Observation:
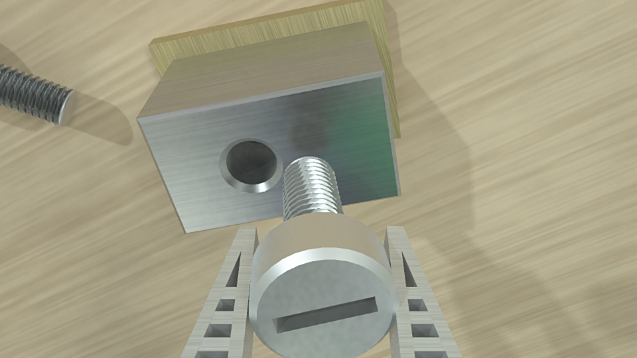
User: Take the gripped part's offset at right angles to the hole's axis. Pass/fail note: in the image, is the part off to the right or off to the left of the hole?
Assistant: Off to the right

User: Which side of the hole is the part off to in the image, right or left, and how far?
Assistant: Right, 18 mm

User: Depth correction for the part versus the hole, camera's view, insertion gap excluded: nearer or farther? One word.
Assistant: farther

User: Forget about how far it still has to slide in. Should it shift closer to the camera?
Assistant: No

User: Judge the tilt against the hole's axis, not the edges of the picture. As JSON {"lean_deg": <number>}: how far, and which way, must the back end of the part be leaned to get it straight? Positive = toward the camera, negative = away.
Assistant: {"lean_deg": -4.6}

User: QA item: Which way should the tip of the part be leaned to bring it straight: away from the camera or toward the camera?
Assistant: The tip should be leaned 4.6° toward the camera.

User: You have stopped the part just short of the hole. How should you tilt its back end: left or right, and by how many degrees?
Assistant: Left, 2.4°

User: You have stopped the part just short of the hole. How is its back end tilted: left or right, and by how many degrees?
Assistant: Right, 2.4°
